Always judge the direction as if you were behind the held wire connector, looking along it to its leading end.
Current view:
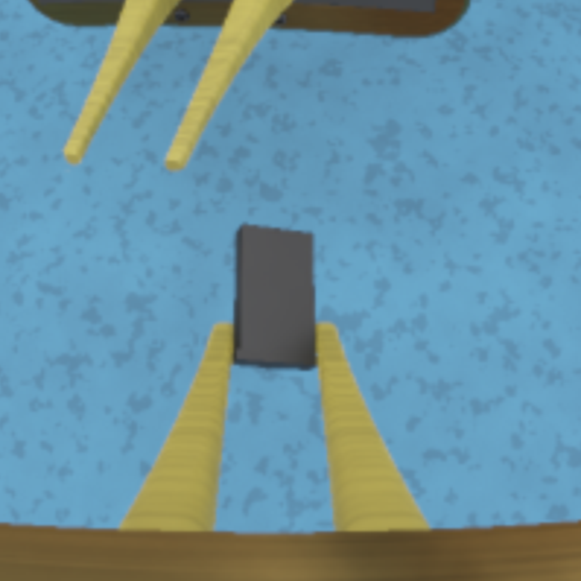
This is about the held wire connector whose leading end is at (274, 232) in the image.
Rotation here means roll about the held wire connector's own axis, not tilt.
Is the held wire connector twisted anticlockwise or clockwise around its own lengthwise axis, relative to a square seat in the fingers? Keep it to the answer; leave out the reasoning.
Clockwise
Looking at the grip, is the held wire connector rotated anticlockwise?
No
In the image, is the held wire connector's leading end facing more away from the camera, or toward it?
Away
